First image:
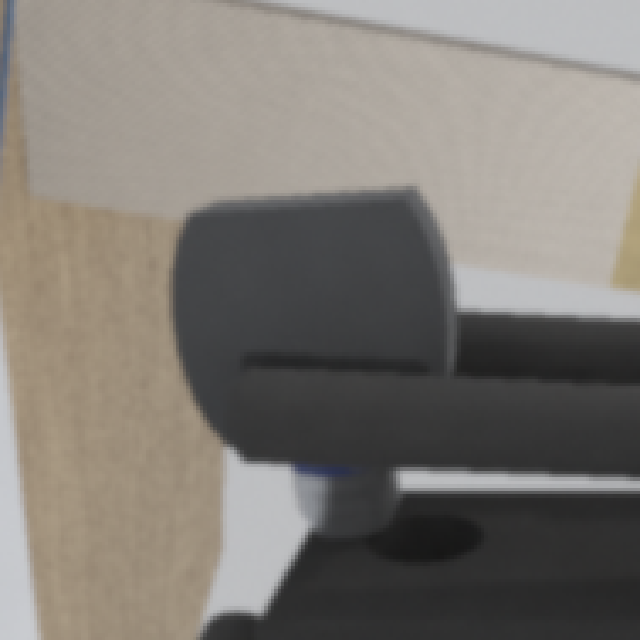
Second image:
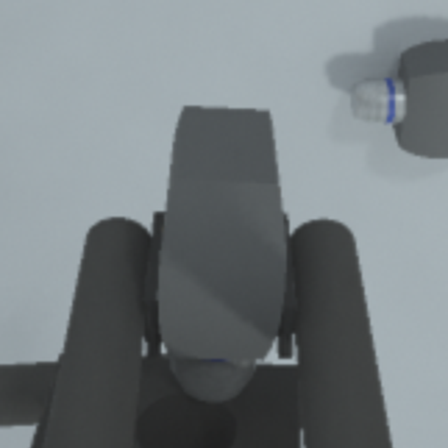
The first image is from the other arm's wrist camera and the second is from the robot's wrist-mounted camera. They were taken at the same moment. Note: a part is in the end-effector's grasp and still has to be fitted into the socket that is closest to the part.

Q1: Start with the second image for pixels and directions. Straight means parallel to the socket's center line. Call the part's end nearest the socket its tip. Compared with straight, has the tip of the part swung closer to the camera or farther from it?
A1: closer

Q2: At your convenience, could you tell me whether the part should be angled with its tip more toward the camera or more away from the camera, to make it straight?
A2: Away

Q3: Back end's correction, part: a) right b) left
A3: b

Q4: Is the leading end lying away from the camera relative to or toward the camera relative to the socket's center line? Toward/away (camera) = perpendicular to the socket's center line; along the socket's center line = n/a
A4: away

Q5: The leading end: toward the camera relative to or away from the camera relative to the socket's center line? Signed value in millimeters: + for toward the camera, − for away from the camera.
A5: -8.2

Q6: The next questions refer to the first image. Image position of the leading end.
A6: (352, 523)

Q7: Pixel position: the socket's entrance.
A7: (425, 537)

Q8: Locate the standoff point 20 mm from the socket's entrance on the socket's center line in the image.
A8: (415, 360)

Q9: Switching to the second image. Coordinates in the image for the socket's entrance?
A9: (186, 428)

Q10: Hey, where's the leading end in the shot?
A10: (212, 381)

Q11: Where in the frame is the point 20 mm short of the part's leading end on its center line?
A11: (220, 252)

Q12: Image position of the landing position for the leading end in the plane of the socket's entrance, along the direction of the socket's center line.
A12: (211, 383)

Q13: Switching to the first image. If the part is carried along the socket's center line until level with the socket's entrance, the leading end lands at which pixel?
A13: (353, 527)

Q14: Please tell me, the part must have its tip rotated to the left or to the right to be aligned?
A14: To the left.

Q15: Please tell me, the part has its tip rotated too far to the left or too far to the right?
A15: Too far to the right.
